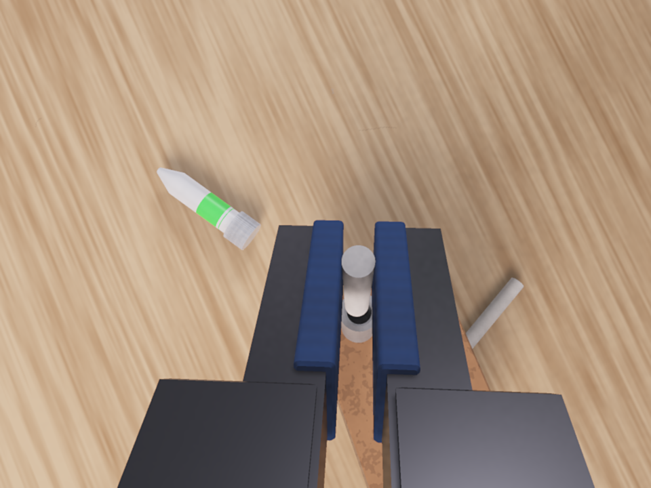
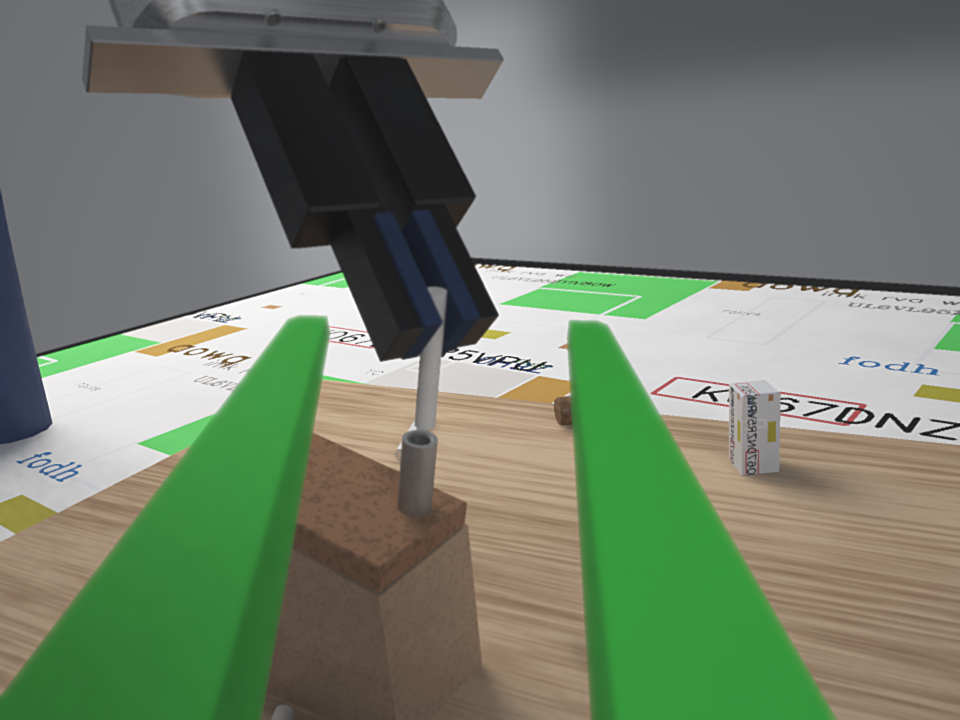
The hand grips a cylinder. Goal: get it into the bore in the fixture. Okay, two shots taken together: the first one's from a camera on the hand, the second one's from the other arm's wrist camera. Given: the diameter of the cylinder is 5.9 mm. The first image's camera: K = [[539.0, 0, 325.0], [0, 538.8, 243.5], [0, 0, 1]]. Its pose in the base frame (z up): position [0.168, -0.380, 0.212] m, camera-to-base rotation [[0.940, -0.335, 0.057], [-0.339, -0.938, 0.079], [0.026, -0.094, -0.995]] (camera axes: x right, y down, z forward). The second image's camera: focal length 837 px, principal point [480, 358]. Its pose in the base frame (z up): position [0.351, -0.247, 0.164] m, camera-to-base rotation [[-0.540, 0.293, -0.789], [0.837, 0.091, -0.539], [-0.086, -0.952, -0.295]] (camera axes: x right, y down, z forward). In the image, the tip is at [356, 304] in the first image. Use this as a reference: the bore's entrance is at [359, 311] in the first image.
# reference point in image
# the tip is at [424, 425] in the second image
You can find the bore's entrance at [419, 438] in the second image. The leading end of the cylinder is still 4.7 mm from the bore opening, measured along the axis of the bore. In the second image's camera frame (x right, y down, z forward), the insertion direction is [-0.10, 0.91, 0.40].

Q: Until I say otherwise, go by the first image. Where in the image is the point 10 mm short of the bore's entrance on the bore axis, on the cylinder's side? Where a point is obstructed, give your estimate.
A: [359, 304]
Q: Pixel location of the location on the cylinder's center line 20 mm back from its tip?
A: [357, 286]
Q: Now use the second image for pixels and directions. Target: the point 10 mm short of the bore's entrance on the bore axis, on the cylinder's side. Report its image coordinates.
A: [422, 407]
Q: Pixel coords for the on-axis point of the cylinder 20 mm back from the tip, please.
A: [430, 361]
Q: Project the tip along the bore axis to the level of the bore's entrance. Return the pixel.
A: [423, 439]
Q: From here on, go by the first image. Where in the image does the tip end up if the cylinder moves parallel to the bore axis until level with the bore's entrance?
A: [356, 308]
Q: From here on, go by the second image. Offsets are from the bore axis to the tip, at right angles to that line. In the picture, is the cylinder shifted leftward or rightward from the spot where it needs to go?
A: It's shifted rightward.
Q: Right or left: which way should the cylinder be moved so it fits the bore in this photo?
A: left
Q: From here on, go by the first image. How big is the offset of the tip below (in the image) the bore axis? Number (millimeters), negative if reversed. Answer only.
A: -1
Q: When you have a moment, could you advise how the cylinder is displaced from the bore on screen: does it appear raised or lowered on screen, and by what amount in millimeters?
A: Raised, 1 mm
